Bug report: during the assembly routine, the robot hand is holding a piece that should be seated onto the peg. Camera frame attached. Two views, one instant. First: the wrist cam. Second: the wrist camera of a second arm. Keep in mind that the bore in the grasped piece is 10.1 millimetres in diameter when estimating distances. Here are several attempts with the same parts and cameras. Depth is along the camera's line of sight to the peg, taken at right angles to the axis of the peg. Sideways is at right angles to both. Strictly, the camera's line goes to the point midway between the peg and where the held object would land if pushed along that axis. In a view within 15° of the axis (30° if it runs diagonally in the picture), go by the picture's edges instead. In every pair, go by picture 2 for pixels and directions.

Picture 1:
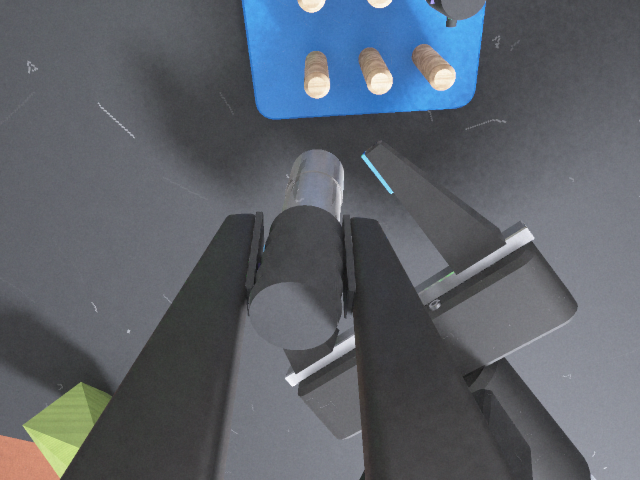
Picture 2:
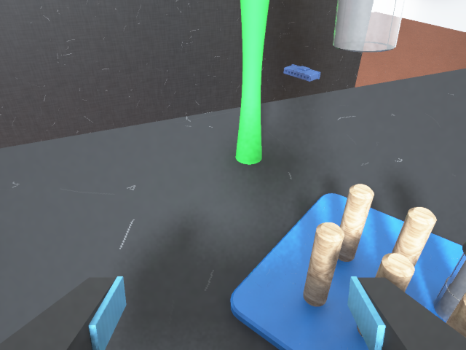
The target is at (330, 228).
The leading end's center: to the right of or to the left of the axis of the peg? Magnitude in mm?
left, 2 mm

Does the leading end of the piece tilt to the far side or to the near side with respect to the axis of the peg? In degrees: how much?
near side, 3 degrees

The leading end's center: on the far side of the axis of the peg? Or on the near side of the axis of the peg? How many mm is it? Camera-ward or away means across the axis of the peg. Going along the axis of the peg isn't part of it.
near side, 5 mm

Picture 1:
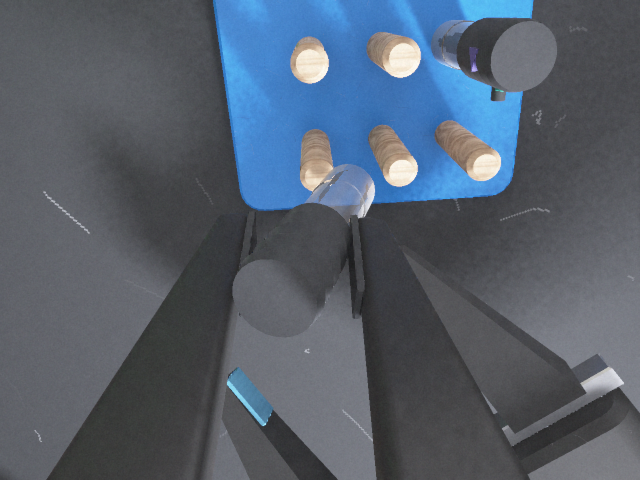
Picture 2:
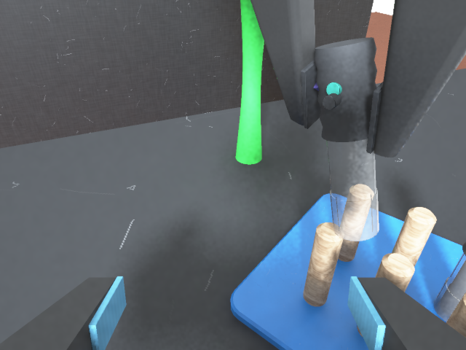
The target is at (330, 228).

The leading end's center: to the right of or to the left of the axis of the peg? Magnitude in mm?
right, 7 mm

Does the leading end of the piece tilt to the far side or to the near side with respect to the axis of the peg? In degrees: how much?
near side, 6 degrees

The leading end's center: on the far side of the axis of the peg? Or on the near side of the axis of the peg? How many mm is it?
near side, 4 mm

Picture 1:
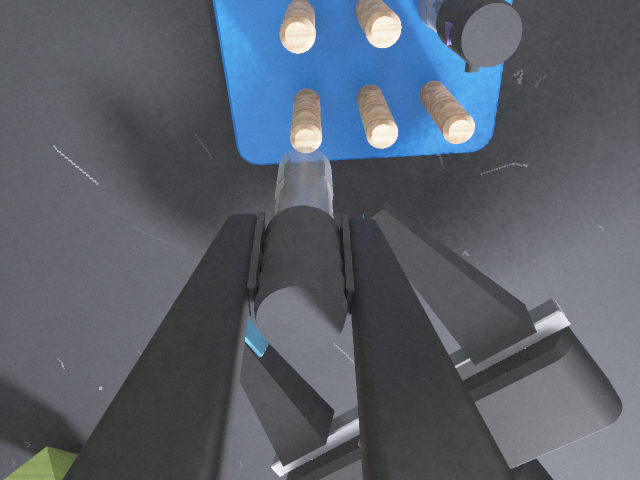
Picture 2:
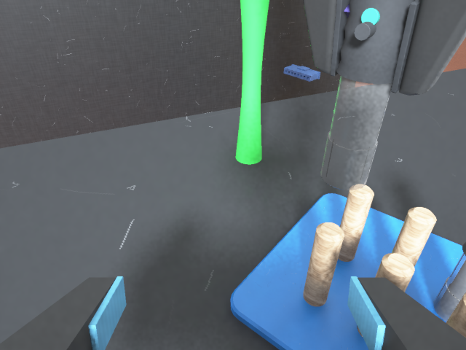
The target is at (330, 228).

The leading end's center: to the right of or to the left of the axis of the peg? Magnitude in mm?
0 mm

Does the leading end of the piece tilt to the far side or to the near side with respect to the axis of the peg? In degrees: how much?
0 degrees

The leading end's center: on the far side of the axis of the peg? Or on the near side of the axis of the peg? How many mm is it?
0 mm

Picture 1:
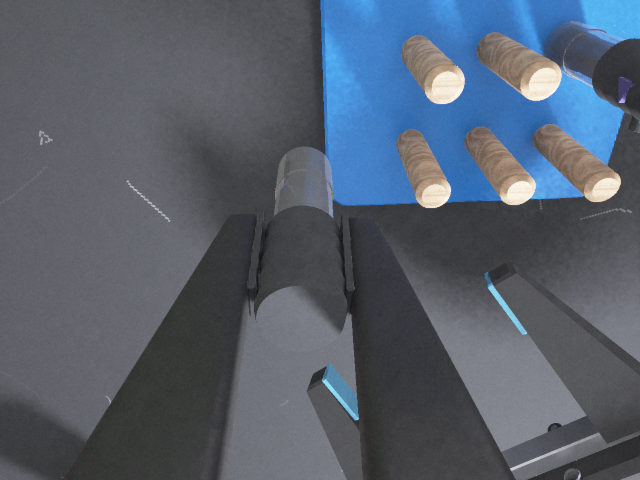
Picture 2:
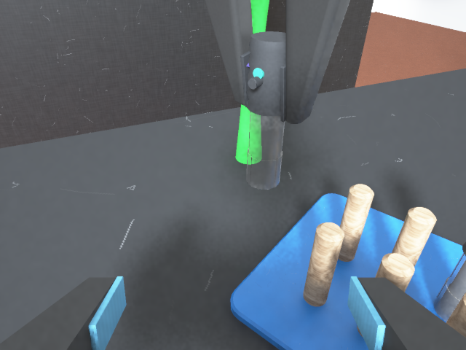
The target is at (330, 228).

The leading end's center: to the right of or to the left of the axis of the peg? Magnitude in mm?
left, 27 mm

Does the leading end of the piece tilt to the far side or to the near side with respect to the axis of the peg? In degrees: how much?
0 degrees

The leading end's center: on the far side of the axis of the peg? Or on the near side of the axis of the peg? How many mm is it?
far side, 22 mm
